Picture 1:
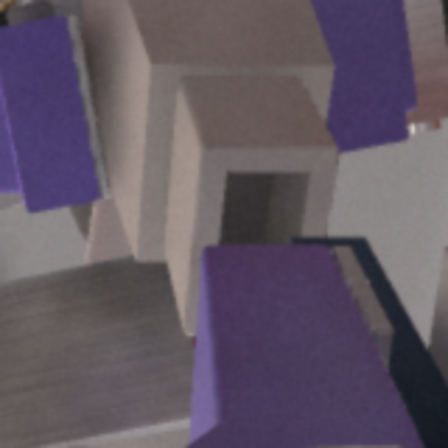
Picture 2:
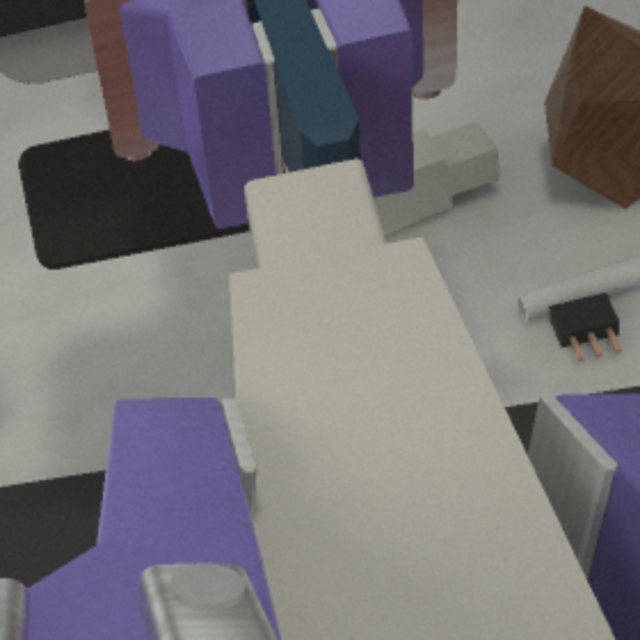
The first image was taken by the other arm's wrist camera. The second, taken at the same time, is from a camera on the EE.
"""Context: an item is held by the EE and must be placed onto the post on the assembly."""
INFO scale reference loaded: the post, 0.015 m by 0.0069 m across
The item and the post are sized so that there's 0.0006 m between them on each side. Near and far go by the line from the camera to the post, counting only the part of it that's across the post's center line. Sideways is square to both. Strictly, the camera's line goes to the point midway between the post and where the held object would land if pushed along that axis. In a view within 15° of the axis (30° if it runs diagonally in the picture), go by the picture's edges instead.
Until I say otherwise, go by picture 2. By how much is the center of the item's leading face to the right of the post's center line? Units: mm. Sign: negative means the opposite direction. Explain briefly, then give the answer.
Leading end at (309, 245), post at (335, 187)
Gap along the axis ≈ 7.5 mm
Pushed straight on, it lands at (299, 214)
Its miss has a component of 42.3 px to the left
Scale that way ≈ 8.45 px/mm
Offset = 42.3 / 8.45 = 5.0 mm
=> -5.0
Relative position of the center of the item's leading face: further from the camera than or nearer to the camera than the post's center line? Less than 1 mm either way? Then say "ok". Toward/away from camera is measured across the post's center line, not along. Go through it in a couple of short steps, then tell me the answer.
Picture 2: leading end at (309, 245), post at (335, 187)
Picture 1: leading end at (259, 246), post at (316, 303)
Let g be the gap along the axis, d the offset away from picture 2's camera, and s the offset to the right in picture 2
s ≈ -5.0 mm
In picture 2 it looks 5.0 mm out along the axis: 0.51 g + 0.86 d + 0.03 s = 5.0
In picture 1 it looks -2.9 mm across the axis (right is positive): 0.62 d + 0.79 s = -2.9
Solving: g = 7.2 mm, d = 1.7 mm
=> further
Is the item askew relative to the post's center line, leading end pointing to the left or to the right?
right
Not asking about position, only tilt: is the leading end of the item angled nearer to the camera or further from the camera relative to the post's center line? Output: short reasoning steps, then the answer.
If it were straight, the item would be seen about 32° from end-on
It's seen about 37° from end-on
Its tail end leans 37 - 32 = 5° further from the camera, so its leading end points nearer to the camera
=> nearer
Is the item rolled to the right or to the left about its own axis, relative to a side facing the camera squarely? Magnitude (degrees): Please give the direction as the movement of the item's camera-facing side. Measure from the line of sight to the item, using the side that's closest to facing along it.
right, 6°
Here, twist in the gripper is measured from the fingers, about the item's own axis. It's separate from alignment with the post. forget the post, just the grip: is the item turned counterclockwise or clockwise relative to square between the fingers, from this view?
counterclockwise
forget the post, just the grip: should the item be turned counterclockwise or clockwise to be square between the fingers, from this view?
clockwise
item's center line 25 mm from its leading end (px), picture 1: (221, 140)
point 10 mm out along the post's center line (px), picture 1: (298, 260)
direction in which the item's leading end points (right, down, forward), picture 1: [0.03, 0.54, -0.84]
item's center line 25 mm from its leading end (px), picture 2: (341, 387)
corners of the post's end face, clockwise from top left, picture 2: (316, 146), (348, 139), (353, 227), (322, 233)
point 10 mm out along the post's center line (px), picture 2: (350, 229)
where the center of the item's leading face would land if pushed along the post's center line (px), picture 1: (271, 278)
